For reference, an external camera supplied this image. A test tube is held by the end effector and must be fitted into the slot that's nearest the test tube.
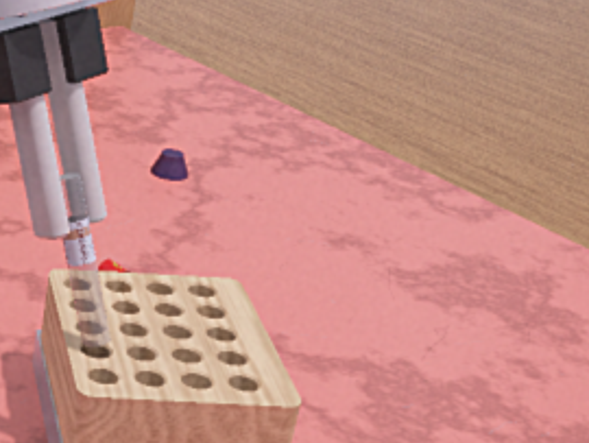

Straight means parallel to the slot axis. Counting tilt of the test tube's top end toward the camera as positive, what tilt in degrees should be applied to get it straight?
11°

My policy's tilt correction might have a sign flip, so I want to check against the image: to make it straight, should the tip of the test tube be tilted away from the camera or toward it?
The tip should be tilted away from the camera.

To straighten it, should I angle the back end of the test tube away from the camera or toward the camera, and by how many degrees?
Toward the camera, 11 degrees

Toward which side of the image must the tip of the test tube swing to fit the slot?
Left

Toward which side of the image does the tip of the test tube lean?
Right

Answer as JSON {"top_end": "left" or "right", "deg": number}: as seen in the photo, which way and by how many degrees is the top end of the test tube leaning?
{"top_end": "left", "deg": 19}
